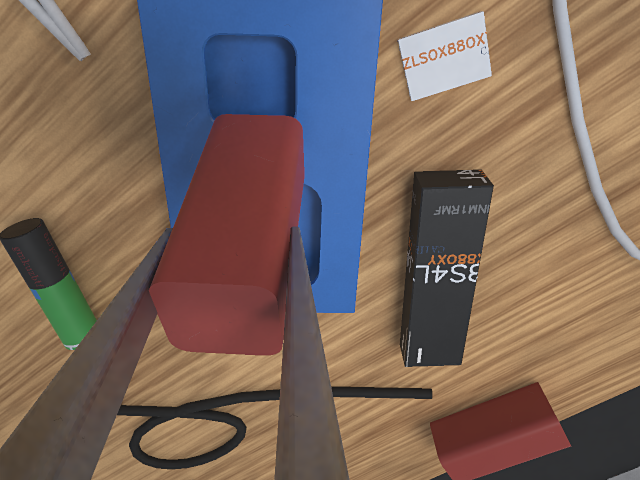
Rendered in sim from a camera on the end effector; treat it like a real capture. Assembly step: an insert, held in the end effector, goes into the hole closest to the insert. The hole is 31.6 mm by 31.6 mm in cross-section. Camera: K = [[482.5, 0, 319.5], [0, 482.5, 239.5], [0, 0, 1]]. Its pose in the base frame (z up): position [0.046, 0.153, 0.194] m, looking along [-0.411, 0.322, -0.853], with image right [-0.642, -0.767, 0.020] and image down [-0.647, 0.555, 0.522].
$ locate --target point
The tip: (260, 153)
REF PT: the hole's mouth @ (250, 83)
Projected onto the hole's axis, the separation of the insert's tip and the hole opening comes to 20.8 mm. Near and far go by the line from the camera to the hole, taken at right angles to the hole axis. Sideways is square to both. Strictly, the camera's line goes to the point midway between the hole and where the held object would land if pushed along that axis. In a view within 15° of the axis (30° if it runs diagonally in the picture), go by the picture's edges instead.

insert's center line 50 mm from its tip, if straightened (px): (243, 227)

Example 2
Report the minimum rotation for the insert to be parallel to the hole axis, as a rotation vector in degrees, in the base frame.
[13, 8, 0]

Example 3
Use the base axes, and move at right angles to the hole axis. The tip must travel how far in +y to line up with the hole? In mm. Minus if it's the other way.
-8.3
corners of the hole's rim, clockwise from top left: (201, 34), (295, 37), (295, 128), (209, 126)
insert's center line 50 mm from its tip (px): (233, 265)

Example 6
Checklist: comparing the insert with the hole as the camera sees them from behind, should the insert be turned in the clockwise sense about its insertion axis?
Yes

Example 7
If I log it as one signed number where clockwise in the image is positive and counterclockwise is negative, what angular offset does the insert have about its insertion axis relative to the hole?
-2°

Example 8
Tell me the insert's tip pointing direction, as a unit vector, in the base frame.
[0.14, -0.22, -0.96]

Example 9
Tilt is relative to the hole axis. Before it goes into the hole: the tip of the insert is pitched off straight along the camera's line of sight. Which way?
Toward the lens

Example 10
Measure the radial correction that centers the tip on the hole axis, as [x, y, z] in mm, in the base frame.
[16.3, -8.3, 0.0]
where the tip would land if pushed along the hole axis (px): (265, 132)

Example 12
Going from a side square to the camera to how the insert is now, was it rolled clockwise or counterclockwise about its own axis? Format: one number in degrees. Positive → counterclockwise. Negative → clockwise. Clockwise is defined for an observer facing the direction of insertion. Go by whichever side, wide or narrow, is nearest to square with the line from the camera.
+16
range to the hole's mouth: 18.1 cm
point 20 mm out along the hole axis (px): (244, 99)

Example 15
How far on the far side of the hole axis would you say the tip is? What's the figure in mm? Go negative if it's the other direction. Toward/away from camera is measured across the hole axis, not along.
+15.3
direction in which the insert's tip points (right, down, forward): [0.06, -0.72, 0.69]
